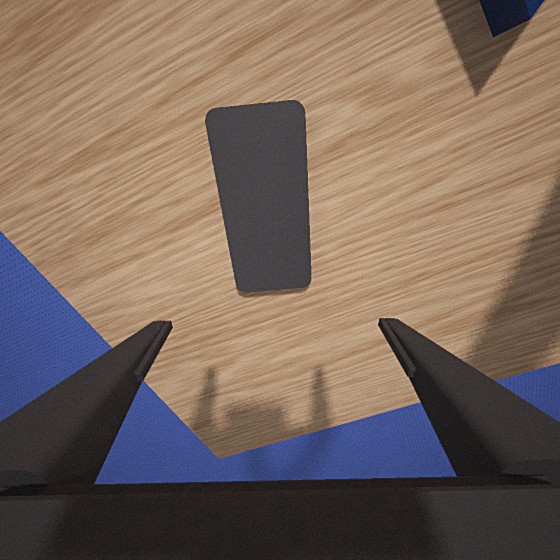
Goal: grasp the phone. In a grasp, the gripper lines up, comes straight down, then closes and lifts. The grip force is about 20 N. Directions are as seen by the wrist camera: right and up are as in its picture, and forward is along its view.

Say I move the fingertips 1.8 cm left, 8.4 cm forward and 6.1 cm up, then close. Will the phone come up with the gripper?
Yes

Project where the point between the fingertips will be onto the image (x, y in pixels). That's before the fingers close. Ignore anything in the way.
(255, 229)

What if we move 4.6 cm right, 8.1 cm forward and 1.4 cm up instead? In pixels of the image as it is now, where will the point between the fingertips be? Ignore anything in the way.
(336, 287)

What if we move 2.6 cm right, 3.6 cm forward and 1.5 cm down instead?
(318, 338)
